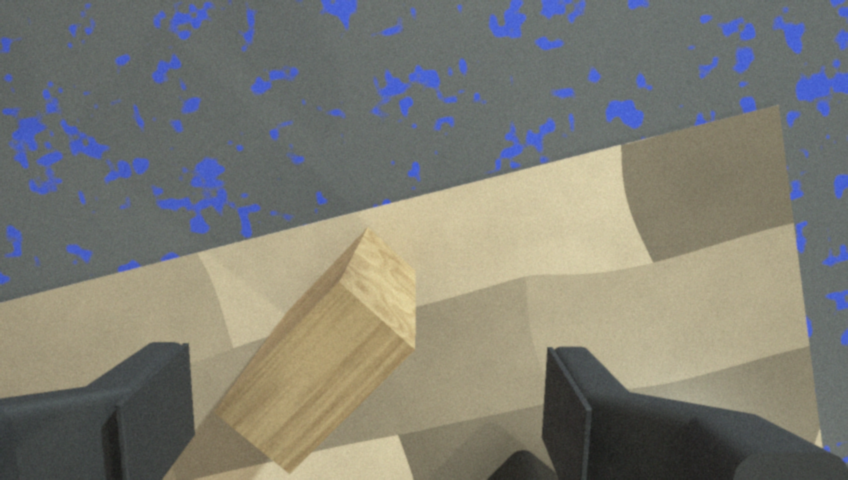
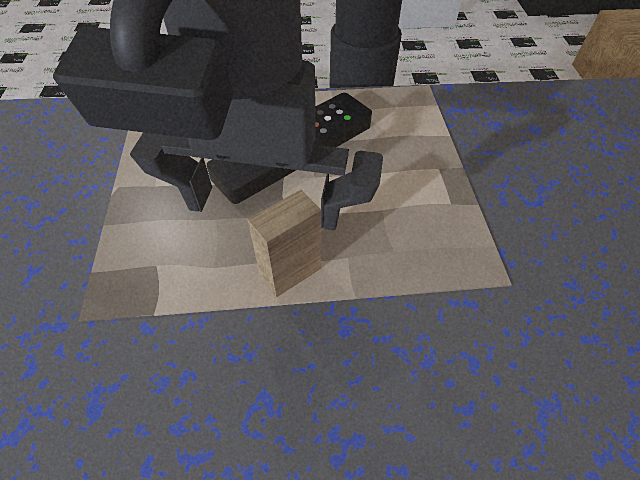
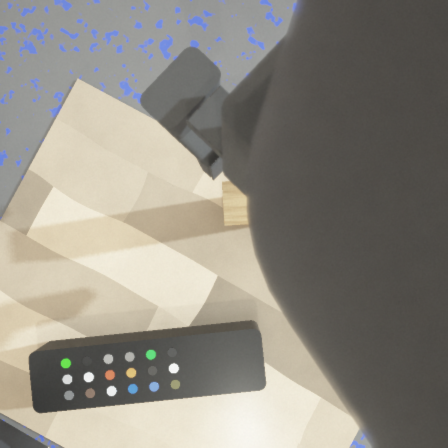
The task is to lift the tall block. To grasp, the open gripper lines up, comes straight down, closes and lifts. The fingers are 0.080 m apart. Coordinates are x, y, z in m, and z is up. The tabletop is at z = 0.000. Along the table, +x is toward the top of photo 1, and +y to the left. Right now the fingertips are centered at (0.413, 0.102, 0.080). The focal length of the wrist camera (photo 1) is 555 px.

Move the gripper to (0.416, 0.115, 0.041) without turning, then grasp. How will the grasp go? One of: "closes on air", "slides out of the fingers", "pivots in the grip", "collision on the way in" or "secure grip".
secure grip

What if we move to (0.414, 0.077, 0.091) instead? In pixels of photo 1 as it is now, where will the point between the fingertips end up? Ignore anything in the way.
(484, 411)

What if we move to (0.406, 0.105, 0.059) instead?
(365, 379)

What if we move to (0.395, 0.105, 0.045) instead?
(368, 393)

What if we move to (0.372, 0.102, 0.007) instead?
(387, 402)
